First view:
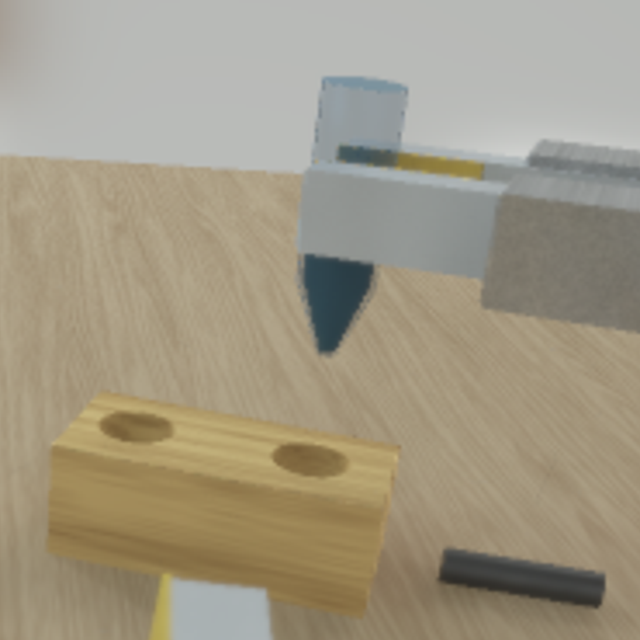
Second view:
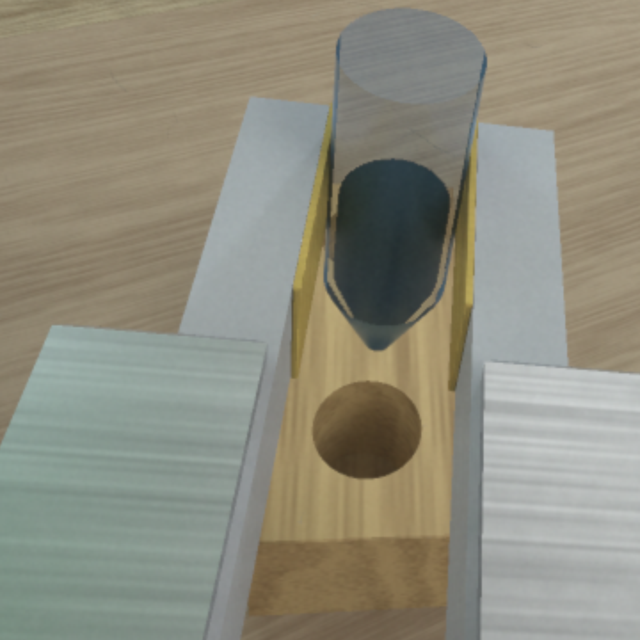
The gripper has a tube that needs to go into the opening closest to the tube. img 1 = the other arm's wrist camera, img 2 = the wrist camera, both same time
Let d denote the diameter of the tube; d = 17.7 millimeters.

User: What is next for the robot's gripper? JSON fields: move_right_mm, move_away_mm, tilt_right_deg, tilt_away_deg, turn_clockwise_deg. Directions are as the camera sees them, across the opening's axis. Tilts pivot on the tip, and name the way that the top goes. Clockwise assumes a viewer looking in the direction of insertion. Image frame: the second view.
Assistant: {"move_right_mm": 0.0, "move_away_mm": -0.3, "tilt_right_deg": 0, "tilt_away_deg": 0, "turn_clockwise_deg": 0}
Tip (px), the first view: (325, 354)
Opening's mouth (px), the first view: (310, 459)
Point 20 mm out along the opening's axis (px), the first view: (323, 379)
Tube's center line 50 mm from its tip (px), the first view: (359, 121)
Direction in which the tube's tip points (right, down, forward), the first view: [-0.09, 0.86, 0.50]
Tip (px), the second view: (377, 339)
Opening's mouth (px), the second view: (367, 428)
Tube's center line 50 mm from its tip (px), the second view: (406, 100)
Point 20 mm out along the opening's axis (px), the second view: (374, 362)
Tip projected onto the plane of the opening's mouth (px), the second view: (367, 426)
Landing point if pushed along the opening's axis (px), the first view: (309, 459)
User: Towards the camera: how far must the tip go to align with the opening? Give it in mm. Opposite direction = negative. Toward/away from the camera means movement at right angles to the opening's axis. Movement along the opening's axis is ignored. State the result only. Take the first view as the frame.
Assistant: 0
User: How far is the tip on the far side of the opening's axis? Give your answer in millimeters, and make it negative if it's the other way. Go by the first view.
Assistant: 0
